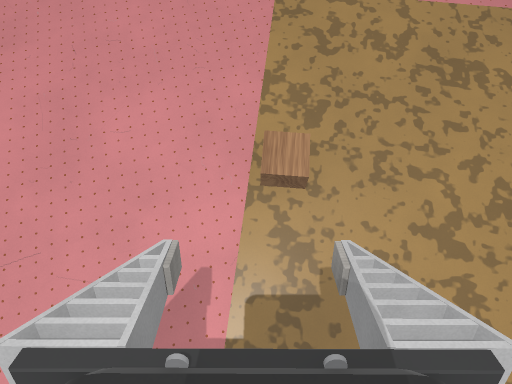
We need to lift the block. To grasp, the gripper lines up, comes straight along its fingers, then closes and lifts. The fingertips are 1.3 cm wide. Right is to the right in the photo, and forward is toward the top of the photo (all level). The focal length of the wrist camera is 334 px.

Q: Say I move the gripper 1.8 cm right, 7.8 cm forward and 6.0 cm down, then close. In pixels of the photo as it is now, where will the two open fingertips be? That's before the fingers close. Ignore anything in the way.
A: [239, 150] and [329, 150]

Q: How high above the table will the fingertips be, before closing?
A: 0.9 cm

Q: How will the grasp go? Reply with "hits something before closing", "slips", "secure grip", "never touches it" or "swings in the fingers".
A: secure grip

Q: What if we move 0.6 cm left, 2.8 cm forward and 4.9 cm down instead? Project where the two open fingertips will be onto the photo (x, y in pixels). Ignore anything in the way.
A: [193, 221] and [297, 221]

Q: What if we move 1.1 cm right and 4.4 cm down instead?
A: [221, 273] and [335, 273]
